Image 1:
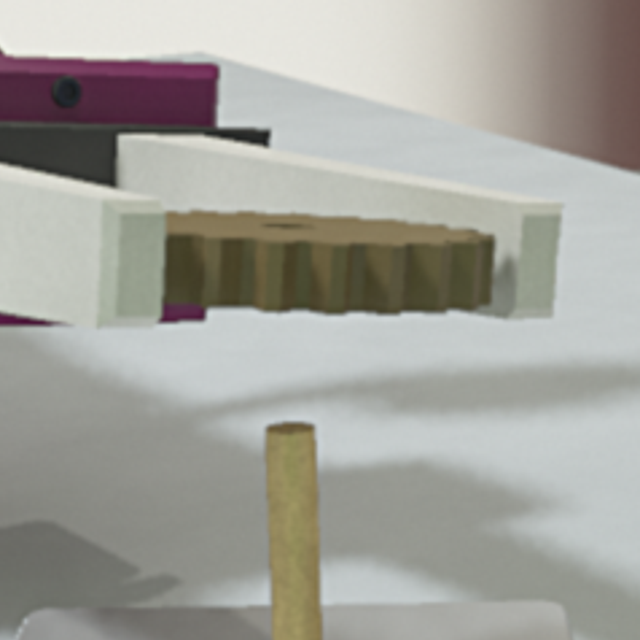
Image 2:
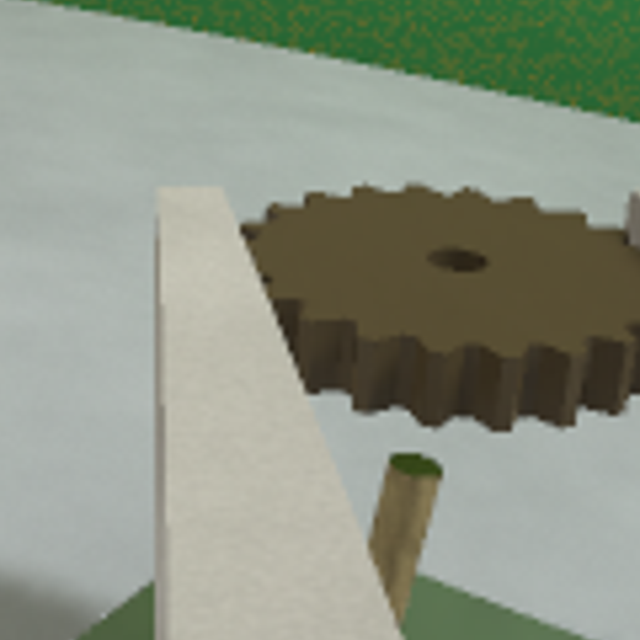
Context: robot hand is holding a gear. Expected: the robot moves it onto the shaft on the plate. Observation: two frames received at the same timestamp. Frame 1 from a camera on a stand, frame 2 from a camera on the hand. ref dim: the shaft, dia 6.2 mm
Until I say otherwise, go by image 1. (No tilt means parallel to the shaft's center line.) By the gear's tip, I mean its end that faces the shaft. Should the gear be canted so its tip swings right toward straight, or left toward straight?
Right

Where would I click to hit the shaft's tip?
(290, 427)

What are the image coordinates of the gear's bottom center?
(284, 291)

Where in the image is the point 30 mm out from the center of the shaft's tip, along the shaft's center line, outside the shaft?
(281, 175)

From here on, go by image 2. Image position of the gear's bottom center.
(450, 327)

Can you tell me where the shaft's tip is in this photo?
(415, 465)

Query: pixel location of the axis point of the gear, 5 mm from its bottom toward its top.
(455, 283)

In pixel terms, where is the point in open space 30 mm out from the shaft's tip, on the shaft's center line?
(478, 205)

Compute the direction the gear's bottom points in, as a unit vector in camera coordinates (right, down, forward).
[0.00, 0.93, 0.37]

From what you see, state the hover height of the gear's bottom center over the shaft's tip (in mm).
16.4 mm

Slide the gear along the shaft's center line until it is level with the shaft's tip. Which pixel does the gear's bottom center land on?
(416, 465)

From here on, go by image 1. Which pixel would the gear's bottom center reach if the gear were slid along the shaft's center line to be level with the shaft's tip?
(289, 427)

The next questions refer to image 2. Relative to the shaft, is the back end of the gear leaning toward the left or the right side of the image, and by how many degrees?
Toward the left side, 6 degrees

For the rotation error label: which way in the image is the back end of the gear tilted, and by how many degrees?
Left, 6°
